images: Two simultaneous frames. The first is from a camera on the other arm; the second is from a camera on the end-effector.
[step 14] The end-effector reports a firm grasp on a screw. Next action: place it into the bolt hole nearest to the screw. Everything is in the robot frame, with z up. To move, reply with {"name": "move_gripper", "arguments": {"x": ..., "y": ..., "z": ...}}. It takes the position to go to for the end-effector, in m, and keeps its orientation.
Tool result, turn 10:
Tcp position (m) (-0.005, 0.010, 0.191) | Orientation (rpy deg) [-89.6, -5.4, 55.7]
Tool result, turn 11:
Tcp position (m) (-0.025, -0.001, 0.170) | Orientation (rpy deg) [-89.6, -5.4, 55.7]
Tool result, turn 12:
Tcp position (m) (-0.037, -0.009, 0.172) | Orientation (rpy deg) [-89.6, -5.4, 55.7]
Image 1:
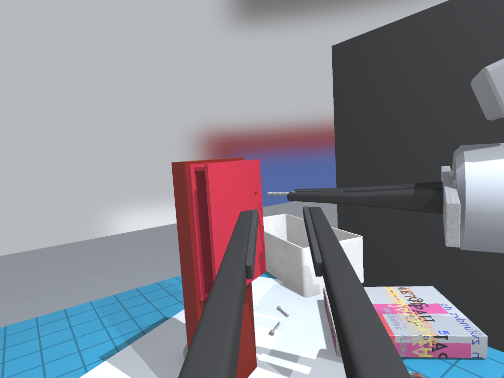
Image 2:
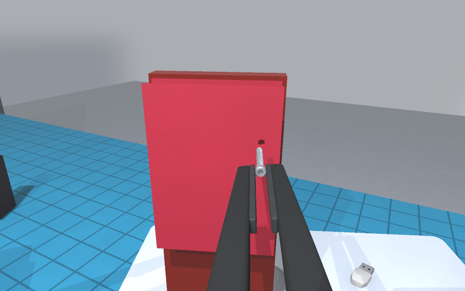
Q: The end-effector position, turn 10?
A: (-0.005, 0.010, 0.191)
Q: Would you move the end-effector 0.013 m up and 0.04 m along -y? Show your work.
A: Now at (-0.037, -0.009, 0.172)
Move by (0.000, -0.040, 0.013)
x: -0.037 + 0.000 = -0.037
y: -0.009 - 0.040 = -0.049
z: 0.172 + 0.013 = 0.185
Answer: {"name": "move_gripper", "arguments": {"x": -0.037, "y": -0.049, "z": 0.185}}
